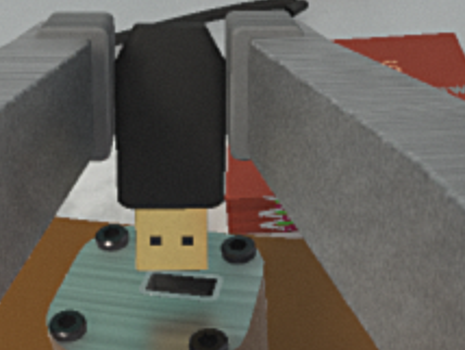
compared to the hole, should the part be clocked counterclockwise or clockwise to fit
clockwise
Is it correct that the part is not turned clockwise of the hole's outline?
Yes
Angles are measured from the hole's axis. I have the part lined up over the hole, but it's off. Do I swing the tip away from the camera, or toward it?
Away from the camera.
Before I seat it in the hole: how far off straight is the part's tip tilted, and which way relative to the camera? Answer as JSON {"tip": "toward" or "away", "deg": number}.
{"tip": "toward", "deg": 15}
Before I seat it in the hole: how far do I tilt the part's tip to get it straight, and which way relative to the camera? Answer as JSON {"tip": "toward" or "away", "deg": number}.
{"tip": "away", "deg": 15}
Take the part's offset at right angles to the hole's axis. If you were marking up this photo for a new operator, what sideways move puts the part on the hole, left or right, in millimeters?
Right, 1.2 mm
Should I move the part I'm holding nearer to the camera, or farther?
I should move it farther.
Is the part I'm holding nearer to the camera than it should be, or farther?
It's nearer than it should be.
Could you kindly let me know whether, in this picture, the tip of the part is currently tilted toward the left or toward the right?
The tip is tilted toward the left.
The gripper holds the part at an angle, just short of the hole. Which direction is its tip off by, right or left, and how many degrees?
Left, 7 degrees
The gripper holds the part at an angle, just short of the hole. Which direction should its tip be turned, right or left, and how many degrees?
Right, 7 degrees
